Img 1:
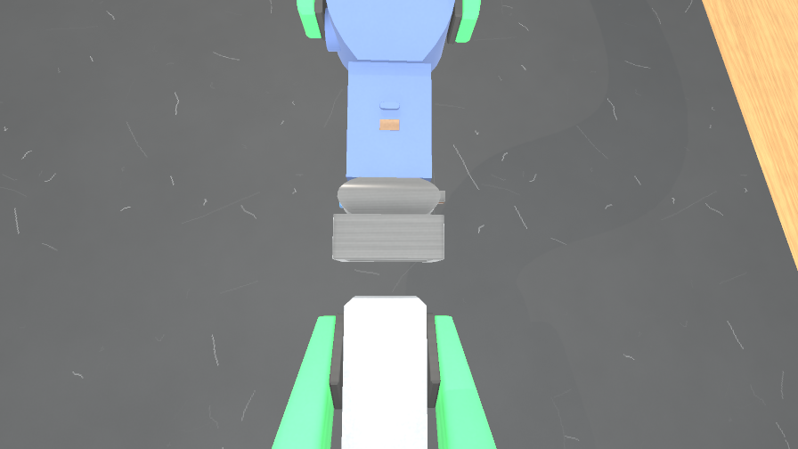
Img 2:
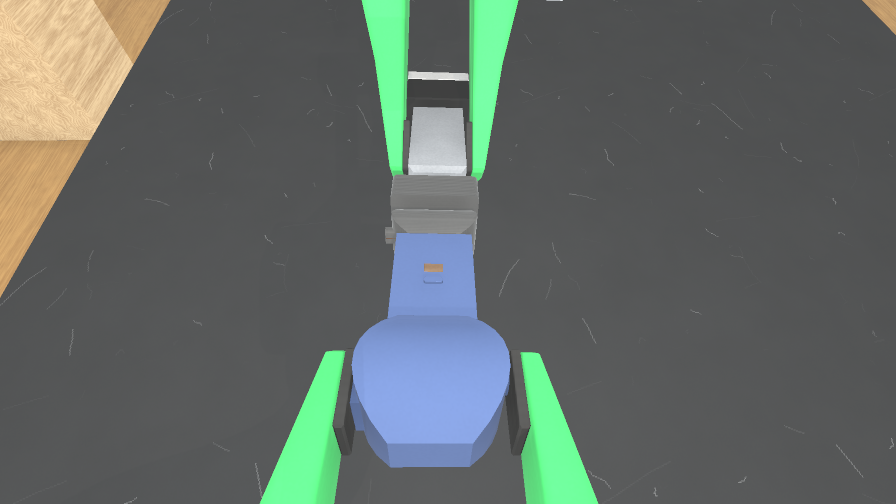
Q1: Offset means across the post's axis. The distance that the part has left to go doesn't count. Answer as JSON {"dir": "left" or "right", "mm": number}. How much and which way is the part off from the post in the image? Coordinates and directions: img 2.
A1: {"dir": "left", "mm": 0.7}
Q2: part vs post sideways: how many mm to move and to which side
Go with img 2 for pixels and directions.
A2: 0.7 mm, right
